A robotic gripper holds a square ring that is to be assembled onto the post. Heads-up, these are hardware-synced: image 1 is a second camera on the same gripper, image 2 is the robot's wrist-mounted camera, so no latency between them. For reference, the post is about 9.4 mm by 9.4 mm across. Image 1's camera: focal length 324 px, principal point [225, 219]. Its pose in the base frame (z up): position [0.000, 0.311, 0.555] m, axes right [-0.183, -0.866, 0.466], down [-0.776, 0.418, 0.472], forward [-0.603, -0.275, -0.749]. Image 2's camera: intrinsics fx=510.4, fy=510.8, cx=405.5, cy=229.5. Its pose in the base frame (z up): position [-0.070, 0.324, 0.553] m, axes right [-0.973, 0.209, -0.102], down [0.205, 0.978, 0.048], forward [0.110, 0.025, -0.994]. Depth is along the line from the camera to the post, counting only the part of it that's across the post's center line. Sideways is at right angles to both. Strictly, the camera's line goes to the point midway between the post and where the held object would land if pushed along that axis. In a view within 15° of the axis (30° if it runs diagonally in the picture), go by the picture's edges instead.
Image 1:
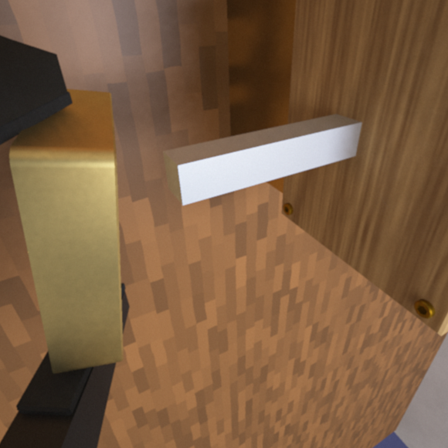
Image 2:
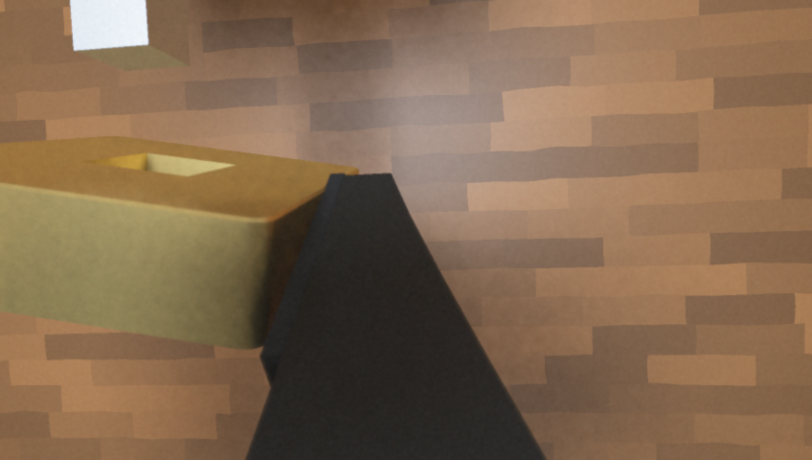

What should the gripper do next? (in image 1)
Swing the square ring's tail end 14° toward the bottom of the picture and 4° toward the viewer, pivoting on its leading end. Move the square ring 5 mm toward the top of the picture. Then push it straight on.
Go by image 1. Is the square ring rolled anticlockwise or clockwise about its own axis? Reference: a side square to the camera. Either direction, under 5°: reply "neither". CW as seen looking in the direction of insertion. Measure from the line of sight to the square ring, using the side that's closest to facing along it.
Clockwise
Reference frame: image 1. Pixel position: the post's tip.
[172, 177]
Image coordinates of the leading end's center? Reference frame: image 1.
[116, 214]
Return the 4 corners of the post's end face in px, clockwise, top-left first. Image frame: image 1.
[162, 151], [177, 165], [182, 205], [168, 188]
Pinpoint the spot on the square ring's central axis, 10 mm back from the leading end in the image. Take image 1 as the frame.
[63, 216]
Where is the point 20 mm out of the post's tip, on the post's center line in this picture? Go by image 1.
[77, 201]
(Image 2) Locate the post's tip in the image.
[135, 58]
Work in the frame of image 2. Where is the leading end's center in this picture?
[165, 163]
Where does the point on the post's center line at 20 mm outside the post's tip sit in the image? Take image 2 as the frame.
[146, 216]
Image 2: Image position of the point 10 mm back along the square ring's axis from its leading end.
[164, 241]
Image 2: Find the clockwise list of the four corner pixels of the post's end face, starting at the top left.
[73, 50], [148, 44], [189, 66], [125, 71]
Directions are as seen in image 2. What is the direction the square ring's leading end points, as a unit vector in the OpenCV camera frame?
[0.12, -0.97, -0.23]
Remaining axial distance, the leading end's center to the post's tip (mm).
14 mm
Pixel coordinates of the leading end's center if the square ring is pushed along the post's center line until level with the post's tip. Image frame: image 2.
[158, 51]
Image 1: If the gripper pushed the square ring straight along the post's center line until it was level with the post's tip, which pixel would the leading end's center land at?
[178, 198]
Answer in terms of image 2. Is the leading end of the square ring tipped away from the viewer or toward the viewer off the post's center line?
Toward
